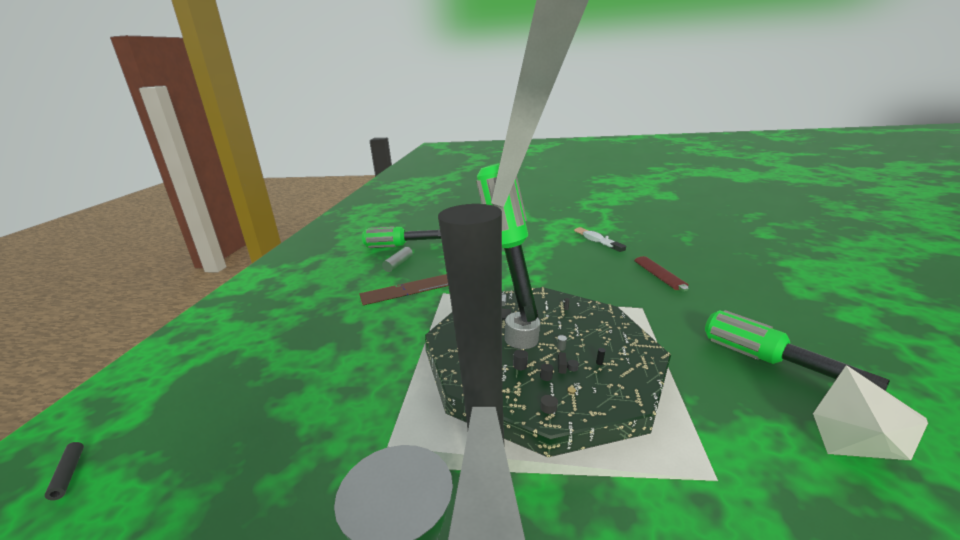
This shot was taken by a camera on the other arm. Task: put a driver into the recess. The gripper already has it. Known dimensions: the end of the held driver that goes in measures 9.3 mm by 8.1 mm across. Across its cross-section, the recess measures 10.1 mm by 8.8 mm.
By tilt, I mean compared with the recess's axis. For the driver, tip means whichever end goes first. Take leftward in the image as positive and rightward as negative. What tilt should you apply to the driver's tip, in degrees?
17°
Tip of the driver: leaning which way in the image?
Right
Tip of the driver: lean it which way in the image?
Left
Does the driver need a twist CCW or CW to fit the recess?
It needs a 17° twist CCW.
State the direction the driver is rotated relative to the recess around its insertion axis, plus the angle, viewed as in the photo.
clockwise, 17°
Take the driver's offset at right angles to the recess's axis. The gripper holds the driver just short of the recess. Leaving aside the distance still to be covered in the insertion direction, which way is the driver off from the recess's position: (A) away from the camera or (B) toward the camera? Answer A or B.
B
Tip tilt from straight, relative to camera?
8° toward the camera.
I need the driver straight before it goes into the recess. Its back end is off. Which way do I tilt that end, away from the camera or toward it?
Toward the camera.
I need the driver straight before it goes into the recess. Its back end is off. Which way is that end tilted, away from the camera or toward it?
Away from the camera.
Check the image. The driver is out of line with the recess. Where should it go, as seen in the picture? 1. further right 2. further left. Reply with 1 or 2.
2
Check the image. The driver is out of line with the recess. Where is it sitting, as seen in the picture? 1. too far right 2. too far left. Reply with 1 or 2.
1
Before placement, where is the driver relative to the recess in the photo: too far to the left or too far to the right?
It's too far to the right.
